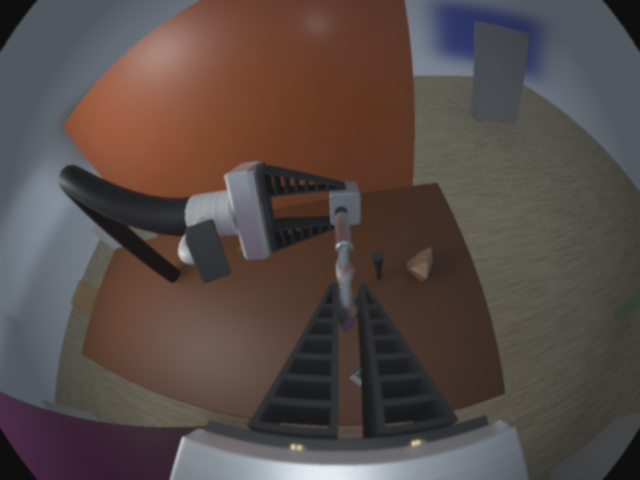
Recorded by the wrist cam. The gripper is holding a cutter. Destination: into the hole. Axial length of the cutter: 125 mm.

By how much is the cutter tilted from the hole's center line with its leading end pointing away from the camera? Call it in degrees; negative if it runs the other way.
0
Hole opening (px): [341, 212]
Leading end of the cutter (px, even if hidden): [341, 217]
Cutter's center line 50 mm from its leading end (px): [343, 245]
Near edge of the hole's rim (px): [340, 206]
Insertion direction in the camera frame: [0.05, -0.50, 0.86]
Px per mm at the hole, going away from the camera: 0.9
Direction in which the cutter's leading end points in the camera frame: [0.05, -0.50, 0.86]
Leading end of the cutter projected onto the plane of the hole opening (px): [341, 212]
